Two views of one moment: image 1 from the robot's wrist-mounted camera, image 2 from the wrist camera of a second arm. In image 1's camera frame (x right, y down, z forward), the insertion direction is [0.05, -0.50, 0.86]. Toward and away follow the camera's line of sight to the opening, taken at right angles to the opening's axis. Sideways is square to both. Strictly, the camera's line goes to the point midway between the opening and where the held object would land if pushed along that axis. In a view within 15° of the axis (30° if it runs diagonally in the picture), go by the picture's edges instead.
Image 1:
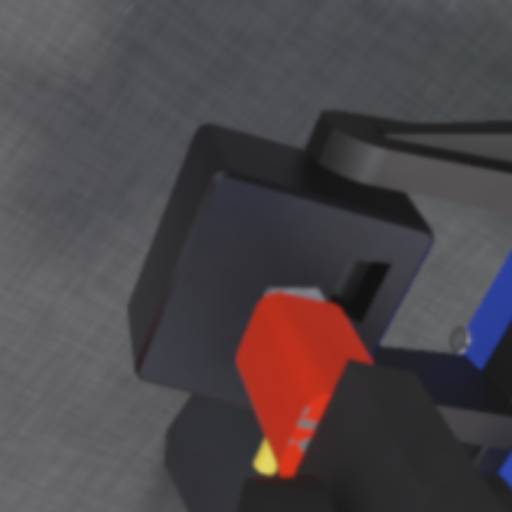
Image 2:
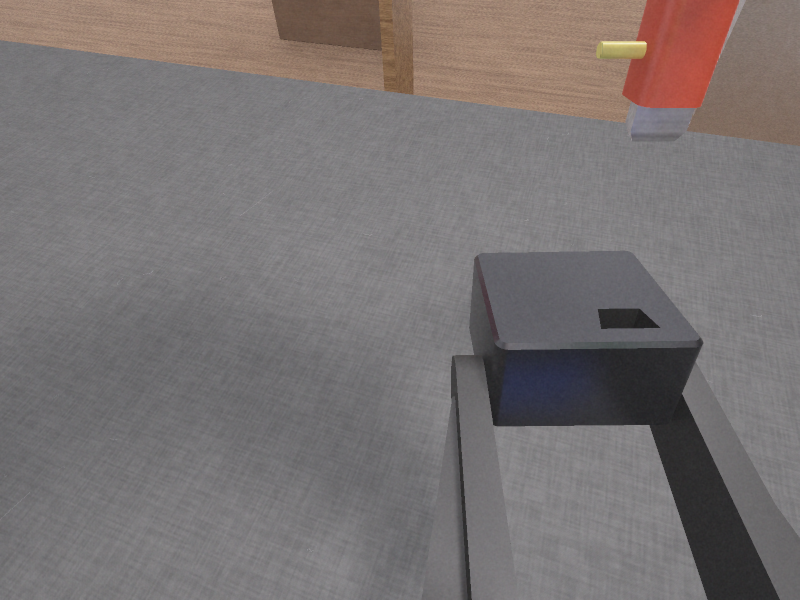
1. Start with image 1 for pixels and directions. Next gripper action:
Tilt the held piece's tail end 3° left, pivoting on its leading end. Move the held piece 9.1 mm right and 15.0 mm away from the camera. Then guide it straight in.
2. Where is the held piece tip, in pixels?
[276, 312]
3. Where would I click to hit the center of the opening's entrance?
[357, 288]
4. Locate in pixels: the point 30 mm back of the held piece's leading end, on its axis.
[362, 487]
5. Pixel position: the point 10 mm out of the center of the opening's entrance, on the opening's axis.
[377, 328]
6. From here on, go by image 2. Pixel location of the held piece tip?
[648, 137]
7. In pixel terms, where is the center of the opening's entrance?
[624, 318]
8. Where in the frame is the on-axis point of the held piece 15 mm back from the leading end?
[682, 29]
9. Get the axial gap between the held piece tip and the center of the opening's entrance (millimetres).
23.0 mm
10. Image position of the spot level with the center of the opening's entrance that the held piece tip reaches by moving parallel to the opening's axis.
[615, 263]
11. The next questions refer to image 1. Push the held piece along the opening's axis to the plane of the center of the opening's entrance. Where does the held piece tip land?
[242, 220]
